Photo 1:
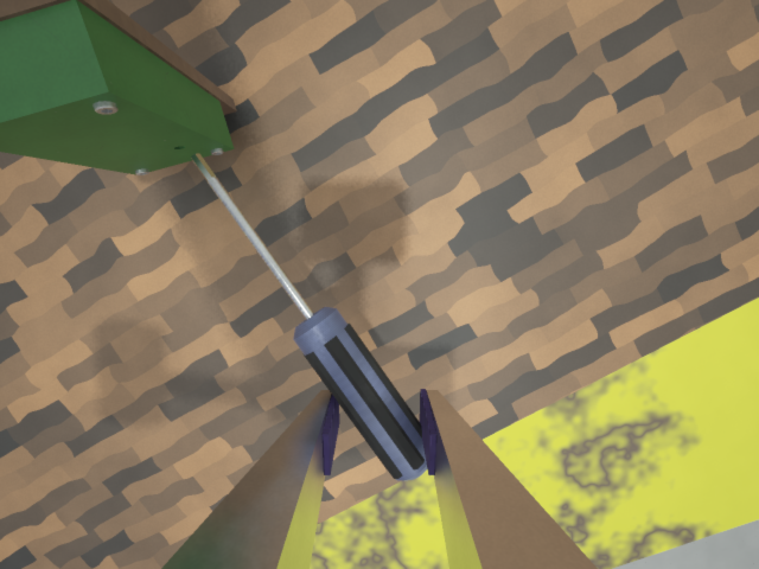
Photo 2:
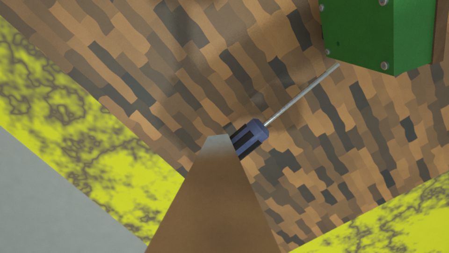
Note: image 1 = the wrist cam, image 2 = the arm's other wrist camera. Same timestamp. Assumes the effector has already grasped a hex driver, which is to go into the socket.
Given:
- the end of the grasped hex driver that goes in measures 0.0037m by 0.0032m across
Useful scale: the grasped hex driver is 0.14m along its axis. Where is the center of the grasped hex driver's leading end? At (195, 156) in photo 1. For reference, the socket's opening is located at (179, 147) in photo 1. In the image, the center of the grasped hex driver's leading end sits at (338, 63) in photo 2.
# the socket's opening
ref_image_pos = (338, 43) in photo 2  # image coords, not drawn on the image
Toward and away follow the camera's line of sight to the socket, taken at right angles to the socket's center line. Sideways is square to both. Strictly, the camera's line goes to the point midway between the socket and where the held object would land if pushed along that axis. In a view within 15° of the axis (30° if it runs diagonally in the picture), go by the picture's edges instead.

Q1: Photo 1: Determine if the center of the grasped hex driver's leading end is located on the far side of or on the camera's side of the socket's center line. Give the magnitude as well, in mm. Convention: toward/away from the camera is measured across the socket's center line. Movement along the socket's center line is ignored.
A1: camera's side, 15 mm
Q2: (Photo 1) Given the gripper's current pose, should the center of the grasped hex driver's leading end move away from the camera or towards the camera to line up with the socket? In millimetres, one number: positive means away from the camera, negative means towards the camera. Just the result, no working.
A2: 15
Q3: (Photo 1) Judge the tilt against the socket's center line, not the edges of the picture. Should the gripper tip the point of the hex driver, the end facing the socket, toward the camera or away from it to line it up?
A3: Toward the camera
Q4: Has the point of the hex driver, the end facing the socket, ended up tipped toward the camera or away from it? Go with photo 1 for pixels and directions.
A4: Away from it
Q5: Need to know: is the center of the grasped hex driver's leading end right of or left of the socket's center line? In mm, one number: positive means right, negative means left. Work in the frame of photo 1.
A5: 4
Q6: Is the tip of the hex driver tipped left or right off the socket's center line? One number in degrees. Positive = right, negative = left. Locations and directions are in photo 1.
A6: -17
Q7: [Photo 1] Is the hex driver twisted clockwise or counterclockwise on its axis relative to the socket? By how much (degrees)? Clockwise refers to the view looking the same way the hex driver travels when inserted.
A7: Hard to tell from this view: somewhere between 33° clockwise and 16° counterclockwise. I'd look again from closer, or from another side.
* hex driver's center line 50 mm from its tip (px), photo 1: (278, 272)
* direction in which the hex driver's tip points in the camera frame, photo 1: [-0.57, -0.82, -0.08]
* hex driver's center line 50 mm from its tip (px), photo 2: (283, 108)
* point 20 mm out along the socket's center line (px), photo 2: (312, 54)
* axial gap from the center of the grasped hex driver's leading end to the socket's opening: 8 mm
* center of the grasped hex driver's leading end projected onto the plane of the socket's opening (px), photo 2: (348, 59)
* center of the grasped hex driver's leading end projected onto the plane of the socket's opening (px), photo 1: (187, 133)
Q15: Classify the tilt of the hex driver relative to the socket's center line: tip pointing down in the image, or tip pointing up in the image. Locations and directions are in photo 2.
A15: up
